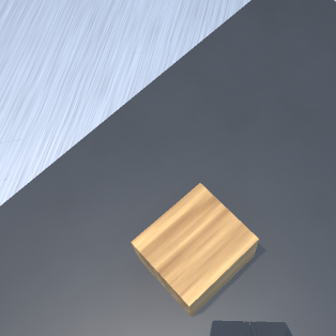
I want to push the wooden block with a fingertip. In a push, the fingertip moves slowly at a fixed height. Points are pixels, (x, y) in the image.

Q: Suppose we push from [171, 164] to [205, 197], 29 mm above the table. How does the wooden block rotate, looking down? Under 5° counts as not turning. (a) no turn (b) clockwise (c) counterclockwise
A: b
